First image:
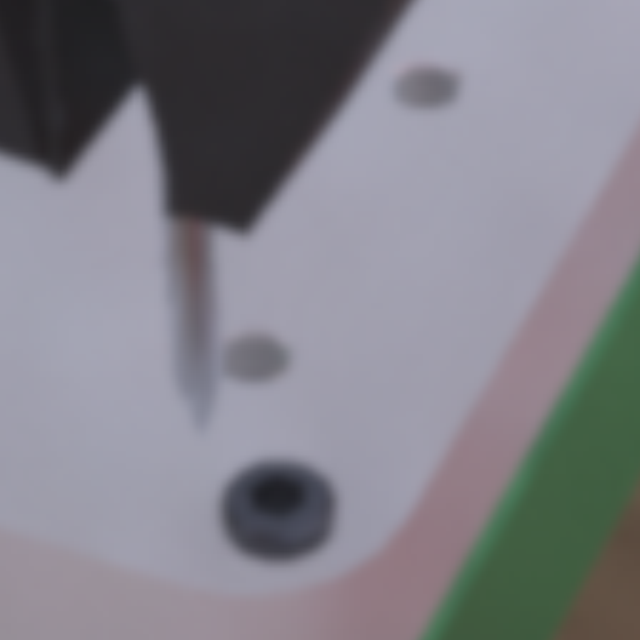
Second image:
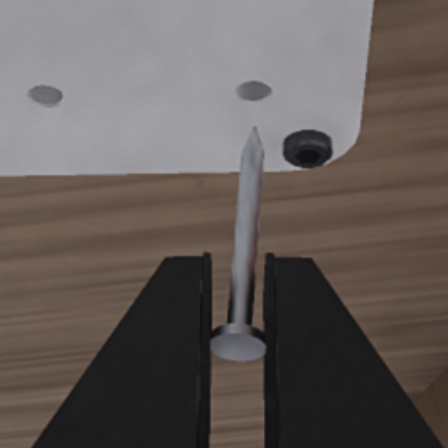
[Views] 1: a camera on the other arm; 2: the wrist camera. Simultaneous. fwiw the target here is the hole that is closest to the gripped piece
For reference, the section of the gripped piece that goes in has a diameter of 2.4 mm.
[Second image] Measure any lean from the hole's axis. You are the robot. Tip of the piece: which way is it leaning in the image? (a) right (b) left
a
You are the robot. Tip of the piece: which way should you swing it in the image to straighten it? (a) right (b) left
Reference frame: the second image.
b
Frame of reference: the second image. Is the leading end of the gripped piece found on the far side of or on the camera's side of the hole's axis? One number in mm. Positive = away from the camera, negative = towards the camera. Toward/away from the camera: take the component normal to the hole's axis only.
5.9
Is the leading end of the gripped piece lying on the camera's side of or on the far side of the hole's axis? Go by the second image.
Far side
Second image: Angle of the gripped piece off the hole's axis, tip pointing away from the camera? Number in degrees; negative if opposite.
5
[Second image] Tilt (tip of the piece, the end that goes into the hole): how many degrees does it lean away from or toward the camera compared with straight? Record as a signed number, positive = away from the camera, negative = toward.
5°
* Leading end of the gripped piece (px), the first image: (202, 433)
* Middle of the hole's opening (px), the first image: (253, 355)
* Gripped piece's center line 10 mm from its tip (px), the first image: (190, 267)
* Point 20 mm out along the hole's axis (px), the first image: (240, 42)
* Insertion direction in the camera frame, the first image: [0.04, 0.66, 0.75]
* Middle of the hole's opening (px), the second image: (253, 92)
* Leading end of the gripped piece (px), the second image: (255, 127)
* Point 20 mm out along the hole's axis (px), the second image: (254, 268)
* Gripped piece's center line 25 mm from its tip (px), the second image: (238, 335)
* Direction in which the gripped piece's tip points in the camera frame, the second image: [0.08, -0.80, 0.60]
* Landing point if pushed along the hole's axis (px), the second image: (255, 125)
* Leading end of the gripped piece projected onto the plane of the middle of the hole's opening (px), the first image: (202, 436)
